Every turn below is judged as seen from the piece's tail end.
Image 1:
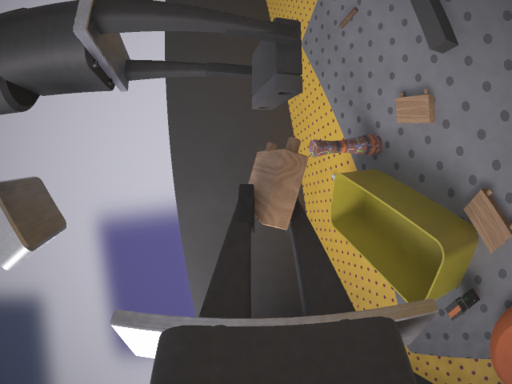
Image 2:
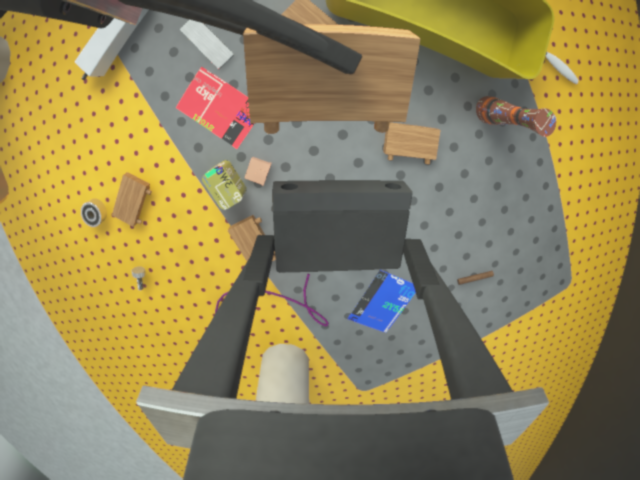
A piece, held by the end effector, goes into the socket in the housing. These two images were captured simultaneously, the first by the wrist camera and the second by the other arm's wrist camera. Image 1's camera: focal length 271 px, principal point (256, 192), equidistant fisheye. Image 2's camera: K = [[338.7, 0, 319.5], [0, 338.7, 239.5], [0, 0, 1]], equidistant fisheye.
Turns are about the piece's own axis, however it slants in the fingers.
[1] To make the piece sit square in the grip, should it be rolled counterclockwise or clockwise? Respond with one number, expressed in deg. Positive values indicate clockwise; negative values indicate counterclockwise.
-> -10
